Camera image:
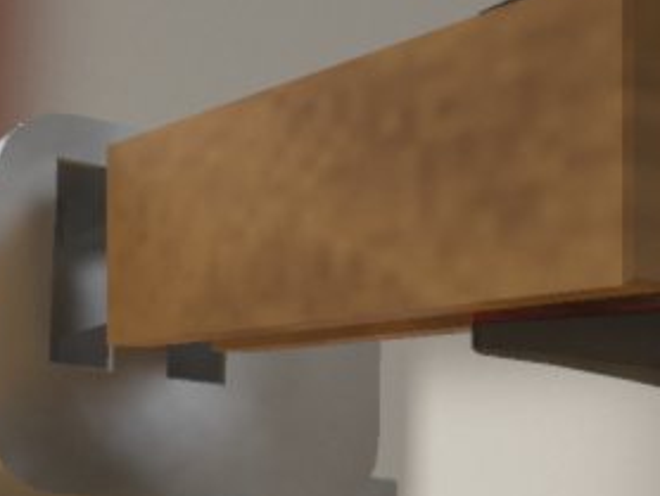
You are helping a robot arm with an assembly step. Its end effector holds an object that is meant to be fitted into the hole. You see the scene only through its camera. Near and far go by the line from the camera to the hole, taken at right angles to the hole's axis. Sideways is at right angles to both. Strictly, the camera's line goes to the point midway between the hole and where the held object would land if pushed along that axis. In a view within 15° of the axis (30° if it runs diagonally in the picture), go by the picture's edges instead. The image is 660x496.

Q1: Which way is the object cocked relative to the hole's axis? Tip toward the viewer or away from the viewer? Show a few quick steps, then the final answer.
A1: If it were straight, the object would be seen about 37° from end-on
It's seen about 46° from end-on
Its tail end leans 46 - 37 = 9° away from the viewer, so its tip points toward the viewer
Answer: Toward

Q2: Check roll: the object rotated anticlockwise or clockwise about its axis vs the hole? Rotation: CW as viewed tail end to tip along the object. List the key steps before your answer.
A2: Across its tip, its midline runs from (175, 344) to (175, 164)
Matched to the hole, that would run from (169, 344) to (181, 166)
So it's rolled about 5° anticlockwise
Answer: Anticlockwise

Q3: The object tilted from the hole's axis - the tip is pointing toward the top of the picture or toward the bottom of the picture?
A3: Up
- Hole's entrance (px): (143, 274)
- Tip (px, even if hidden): (175, 254)
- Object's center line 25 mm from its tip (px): (340, 221)
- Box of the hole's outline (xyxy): [51, 164, 228, 380]
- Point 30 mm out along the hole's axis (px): (294, 216)
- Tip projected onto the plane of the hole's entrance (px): (144, 267)
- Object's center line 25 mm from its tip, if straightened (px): (309, 202)
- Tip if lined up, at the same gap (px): (174, 262)
